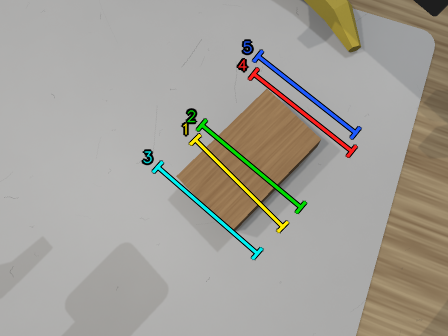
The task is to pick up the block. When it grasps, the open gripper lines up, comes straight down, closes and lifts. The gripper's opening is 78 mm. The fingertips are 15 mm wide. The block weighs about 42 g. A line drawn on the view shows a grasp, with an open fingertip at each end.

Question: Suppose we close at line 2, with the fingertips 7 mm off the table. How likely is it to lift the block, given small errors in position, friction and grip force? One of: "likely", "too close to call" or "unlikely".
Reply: likely
